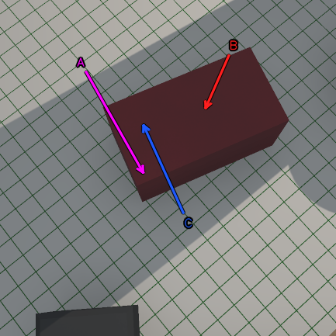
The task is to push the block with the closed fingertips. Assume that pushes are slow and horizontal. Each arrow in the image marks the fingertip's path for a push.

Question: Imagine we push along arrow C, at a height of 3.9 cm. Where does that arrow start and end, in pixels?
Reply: From (183, 212) to (143, 125)

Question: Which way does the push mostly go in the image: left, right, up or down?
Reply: up

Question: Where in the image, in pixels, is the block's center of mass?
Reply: (193, 127)

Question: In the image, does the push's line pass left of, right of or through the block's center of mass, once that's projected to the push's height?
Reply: Left of it

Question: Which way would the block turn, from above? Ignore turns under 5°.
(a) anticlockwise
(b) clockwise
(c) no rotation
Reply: b
